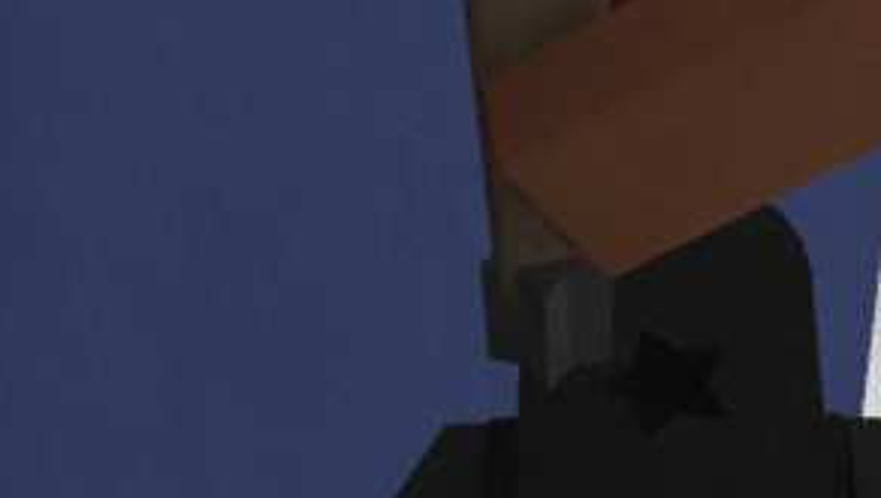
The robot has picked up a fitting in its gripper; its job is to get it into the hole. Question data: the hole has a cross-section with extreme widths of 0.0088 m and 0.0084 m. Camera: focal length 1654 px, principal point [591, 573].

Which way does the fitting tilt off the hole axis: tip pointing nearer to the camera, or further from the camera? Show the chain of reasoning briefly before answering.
If it were straight, the fitting would be seen about 36° from end-on
It's seen about 43° from end-on
Its rear end leans 43 - 36 = 7° further from the camera, so its tip points nearer to the camera
So: Nearer
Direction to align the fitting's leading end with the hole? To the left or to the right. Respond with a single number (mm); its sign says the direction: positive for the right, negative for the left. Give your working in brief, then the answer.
Tip at [551, 346], hole at [666, 382]
Gap along the axis ≈ 4.6 mm
Pushed straight in, it lands at [554, 389]
Its miss has a component of 112.2 px to the left
Scale that way ≈ 15.9 px/mm
Offset = 112.2 / 15.9 = 7.1 mm
So: 7.1
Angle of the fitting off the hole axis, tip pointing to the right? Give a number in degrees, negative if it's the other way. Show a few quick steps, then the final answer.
Tip at [551, 346]
20 mm back along its center line: [540, 72]
If it were straight, that would be at [536, 110]
The difference has a component of 3.4 px to the right
At about 19.94 px/mm, that's 3.4 / 19.94 = 0.2 mm
Its rear end leans asin(0.2 / 20) = 1° that way, so its tip points to the left
So: -1
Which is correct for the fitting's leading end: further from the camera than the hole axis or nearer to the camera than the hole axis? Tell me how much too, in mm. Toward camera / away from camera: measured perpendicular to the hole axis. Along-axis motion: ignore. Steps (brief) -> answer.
Tip at [551, 346], hole at [666, 382]
Gap along the axis ≈ 4.6 mm
Pushed straight in, it lands at [554, 389]
Its miss has a component of 5.6 px nearer to the camera
Scale that way ≈ 13.25 px/mm
Offset = 5.6 / 13.25 = 0.4 mm
So: 0.4 mm nearer
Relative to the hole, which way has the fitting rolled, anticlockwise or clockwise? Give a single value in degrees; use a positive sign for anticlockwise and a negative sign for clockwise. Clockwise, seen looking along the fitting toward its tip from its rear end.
17
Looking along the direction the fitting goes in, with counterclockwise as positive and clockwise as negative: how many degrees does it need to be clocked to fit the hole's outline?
-17°
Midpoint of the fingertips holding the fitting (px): [522, 122]
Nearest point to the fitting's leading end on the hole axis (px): [668, 339]
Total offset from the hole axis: 7.1 mm
